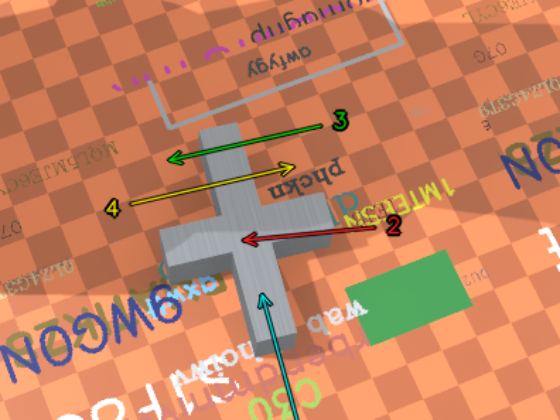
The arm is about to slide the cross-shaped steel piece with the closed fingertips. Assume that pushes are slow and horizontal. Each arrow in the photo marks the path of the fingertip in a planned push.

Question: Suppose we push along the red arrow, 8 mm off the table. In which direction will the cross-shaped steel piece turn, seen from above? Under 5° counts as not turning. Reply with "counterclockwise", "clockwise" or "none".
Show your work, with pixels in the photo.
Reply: The push goes from (374, 227) to (244, 240).
In the photo, it goes mostly left.
The center of mass is at (245, 238).
The push's line passes through the center of mass.
Pushing left, through the center of mass, slides it with almost no turn.
Answer: none
